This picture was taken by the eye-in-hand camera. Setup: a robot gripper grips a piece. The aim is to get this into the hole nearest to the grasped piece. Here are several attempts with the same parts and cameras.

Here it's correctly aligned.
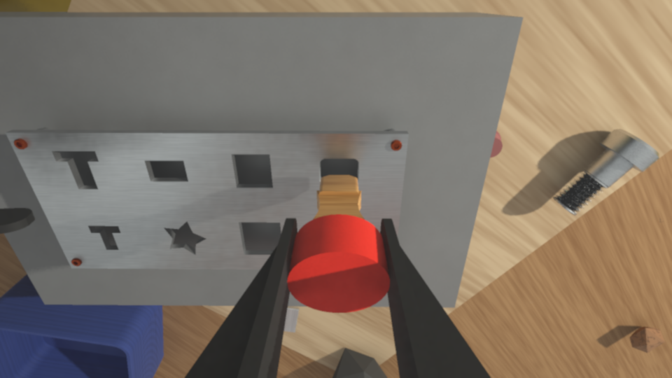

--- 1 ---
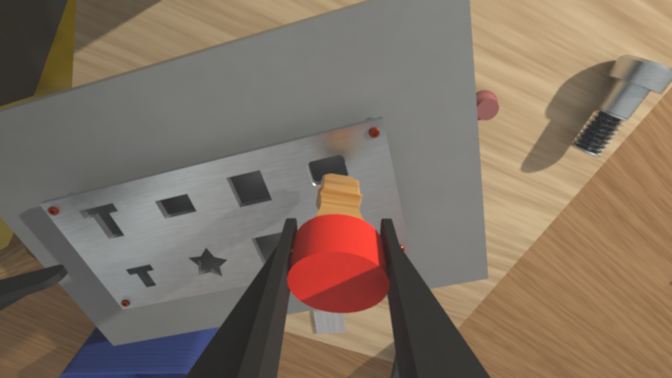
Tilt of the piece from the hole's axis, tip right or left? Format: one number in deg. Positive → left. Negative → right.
0
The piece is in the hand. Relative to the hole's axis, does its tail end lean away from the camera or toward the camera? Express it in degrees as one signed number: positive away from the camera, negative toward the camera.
0
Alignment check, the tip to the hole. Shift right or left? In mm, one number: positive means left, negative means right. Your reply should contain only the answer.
+5.6
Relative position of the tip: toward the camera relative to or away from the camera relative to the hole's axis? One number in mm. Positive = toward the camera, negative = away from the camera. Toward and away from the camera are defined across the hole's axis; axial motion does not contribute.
+2.1
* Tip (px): (339, 181)
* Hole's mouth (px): (328, 170)
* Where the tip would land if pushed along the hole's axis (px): (339, 167)

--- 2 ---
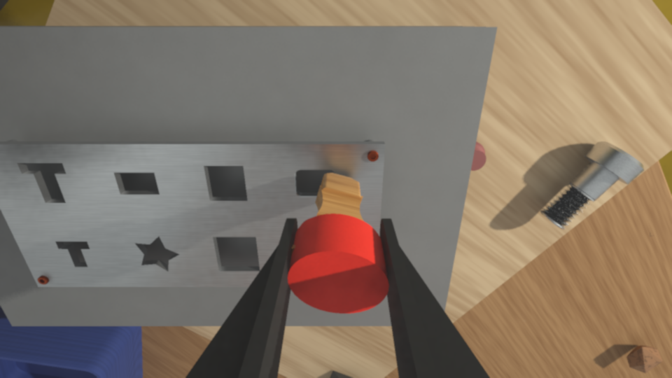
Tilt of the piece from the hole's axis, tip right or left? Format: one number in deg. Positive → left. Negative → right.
0
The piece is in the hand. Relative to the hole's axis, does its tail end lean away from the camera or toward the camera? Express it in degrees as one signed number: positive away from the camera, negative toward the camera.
+3
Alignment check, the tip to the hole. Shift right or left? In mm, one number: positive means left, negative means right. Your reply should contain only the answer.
+11.3
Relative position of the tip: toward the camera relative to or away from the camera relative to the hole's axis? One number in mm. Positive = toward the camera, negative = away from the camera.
+3.3
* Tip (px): (339, 181)
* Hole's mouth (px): (315, 183)
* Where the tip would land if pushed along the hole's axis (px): (338, 178)

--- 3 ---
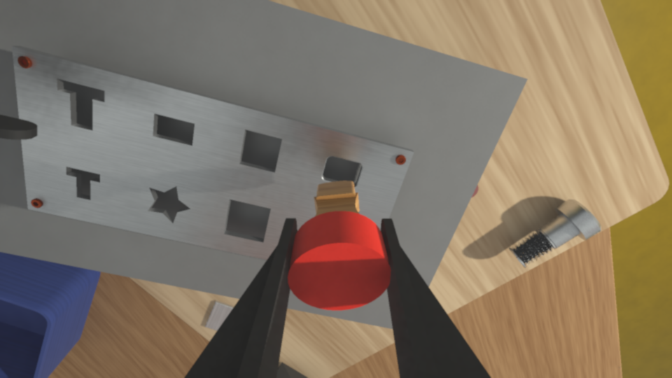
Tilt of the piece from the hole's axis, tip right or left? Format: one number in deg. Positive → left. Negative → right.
0
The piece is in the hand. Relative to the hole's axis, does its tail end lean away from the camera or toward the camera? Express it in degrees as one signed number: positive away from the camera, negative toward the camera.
0
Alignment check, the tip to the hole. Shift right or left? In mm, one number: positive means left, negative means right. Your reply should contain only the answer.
-3.5
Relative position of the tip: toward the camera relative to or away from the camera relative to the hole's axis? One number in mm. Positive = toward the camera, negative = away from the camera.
-1.1
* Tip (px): (336, 188)
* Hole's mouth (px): (342, 172)
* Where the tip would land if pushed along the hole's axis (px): (335, 174)

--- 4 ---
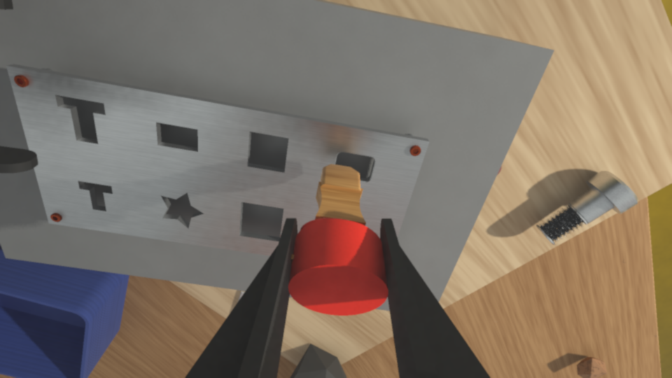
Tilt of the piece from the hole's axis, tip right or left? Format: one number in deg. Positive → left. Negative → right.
0
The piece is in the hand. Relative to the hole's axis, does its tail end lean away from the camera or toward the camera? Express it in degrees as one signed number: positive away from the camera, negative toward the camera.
+8
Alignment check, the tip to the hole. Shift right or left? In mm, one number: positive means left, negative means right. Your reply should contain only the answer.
-7.2
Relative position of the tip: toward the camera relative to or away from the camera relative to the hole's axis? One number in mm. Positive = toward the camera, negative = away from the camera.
+3.7
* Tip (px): (339, 171)
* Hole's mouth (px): (354, 167)
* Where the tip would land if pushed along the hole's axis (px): (339, 161)

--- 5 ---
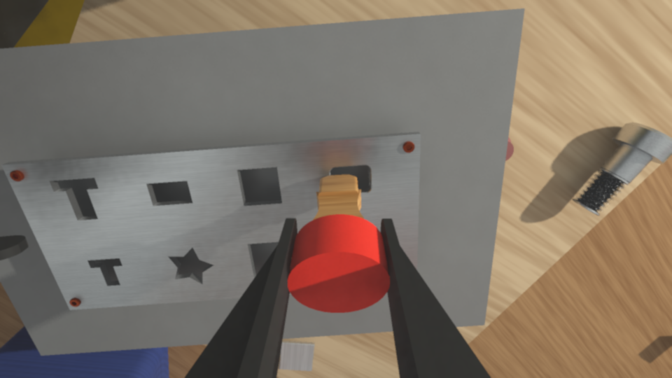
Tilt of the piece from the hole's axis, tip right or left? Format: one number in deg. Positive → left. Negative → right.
-2
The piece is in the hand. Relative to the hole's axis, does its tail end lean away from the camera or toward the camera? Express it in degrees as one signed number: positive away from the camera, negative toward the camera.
+6
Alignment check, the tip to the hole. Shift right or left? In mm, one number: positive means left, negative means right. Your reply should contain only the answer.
-5.6
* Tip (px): (339, 181)
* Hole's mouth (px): (350, 180)
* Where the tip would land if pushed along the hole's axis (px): (339, 181)

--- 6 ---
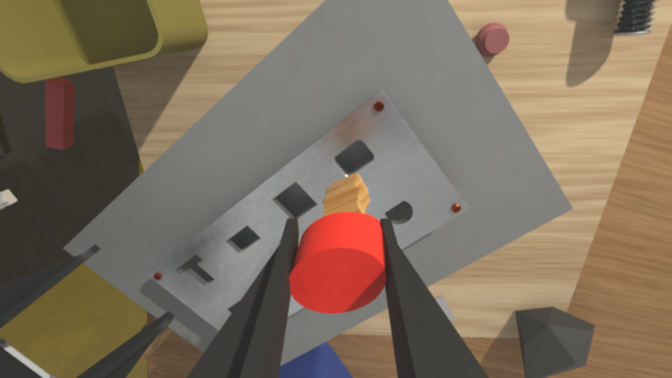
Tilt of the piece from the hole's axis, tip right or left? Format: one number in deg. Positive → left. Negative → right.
-2
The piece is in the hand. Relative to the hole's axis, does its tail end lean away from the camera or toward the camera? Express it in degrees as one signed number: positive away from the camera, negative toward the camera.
+2
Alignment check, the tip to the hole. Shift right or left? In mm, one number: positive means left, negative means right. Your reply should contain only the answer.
-2.5
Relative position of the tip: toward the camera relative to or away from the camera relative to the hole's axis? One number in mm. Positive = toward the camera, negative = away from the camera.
-2.5
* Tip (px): (348, 183)
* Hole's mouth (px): (353, 158)
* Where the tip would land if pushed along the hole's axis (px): (349, 162)

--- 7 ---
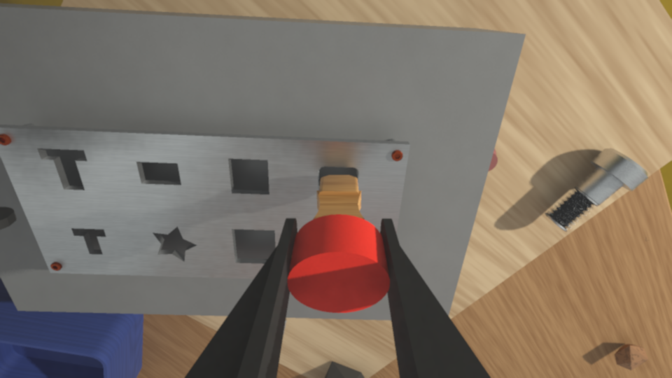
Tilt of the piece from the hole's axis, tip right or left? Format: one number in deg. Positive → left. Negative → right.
-1
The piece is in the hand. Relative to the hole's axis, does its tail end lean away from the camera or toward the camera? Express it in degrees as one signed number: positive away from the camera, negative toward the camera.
+2
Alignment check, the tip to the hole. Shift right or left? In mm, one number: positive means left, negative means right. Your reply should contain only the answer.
+0.5
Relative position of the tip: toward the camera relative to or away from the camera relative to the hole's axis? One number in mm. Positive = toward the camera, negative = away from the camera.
+2.1
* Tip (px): (339, 181)
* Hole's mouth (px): (338, 180)
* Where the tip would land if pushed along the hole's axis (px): (338, 176)
